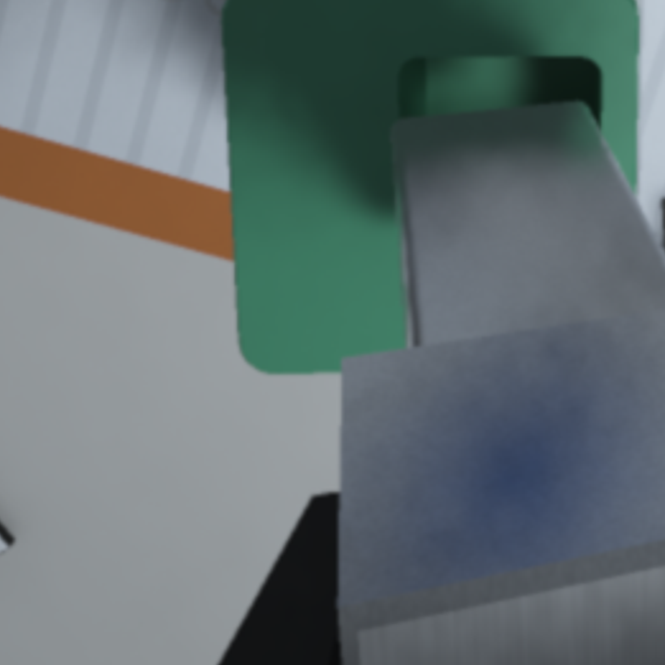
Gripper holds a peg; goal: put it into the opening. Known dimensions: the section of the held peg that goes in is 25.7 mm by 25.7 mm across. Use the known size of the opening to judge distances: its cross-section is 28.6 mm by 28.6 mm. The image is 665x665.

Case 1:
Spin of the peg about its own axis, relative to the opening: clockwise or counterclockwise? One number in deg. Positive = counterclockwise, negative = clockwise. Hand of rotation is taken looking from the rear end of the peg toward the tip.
2
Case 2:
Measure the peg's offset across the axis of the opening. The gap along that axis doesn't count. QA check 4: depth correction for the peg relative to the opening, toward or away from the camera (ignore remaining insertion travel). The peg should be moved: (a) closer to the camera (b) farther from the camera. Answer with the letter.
a
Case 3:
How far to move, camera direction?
1.5 mm toward the camera.
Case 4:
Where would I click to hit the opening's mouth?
(501, 152)
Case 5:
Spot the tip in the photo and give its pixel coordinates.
(495, 200)
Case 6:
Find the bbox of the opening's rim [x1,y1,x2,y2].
[397, 56, 602, 246]
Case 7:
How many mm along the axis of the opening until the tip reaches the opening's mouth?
13.2 mm
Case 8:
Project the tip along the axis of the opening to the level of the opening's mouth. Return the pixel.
(501, 162)
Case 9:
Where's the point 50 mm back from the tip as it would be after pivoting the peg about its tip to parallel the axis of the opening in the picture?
(460, 425)
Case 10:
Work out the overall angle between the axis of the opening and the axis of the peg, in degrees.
10°
